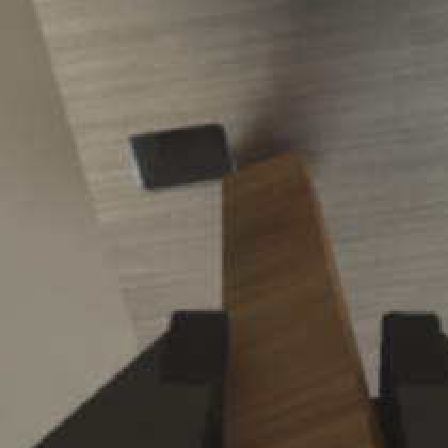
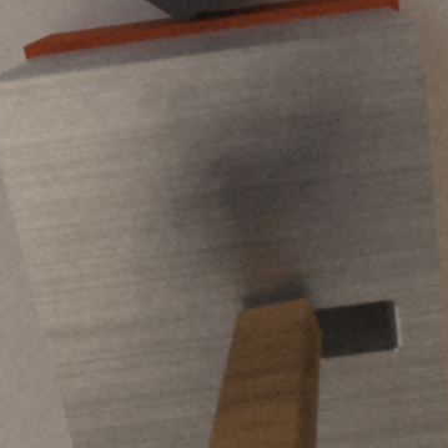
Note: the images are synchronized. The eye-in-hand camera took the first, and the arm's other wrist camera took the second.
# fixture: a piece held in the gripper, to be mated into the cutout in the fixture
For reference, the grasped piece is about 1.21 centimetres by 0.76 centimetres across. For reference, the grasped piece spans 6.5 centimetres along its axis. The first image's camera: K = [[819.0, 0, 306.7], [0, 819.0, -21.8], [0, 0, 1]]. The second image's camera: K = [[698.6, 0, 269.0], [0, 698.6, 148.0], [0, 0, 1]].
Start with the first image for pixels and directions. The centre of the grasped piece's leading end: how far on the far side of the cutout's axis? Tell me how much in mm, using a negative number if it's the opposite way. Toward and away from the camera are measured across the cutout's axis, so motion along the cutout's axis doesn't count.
0.3
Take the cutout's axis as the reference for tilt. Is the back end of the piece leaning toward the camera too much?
Yes
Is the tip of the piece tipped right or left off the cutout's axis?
left
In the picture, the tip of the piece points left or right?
left
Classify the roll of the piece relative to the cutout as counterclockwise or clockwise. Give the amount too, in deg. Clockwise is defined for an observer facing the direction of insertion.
counterclockwise, 10°
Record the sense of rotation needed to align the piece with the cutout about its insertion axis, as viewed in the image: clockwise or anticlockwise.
clockwise
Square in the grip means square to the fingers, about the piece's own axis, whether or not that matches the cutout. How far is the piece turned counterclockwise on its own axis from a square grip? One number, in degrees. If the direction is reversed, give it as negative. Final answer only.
20
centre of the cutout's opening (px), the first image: [181, 159]
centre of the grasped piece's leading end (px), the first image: [269, 185]
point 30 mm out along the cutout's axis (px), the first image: [142, 304]
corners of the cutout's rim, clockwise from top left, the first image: [128, 138], [221, 124], [234, 179], [143, 192]
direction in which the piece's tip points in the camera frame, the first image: [-0.10, -0.19, 0.98]
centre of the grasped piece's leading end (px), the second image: [279, 323]
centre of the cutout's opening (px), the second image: [355, 331]
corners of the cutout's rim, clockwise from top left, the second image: [311, 312], [394, 301], [399, 350], [317, 361]
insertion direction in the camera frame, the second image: [-0.01, -0.28, 0.96]
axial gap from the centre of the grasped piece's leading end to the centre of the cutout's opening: 2.6 mm
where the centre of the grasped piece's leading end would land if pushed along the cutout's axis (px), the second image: [278, 315]
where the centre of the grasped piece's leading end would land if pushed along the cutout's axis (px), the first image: [270, 175]
